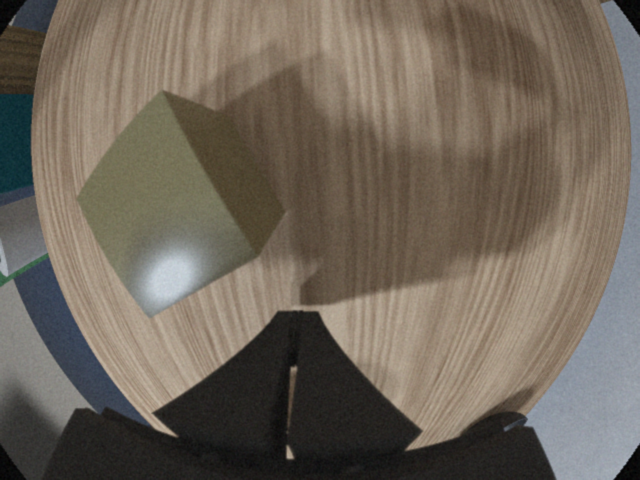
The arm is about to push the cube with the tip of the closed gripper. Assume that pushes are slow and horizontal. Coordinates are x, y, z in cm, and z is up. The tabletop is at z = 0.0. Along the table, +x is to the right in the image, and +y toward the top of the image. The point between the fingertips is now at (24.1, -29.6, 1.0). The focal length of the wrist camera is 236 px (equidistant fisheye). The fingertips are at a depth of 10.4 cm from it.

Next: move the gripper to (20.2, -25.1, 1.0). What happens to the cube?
It slides, and turns clockwise by about 30° (seen from above).

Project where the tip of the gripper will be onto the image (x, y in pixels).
(201, 225)
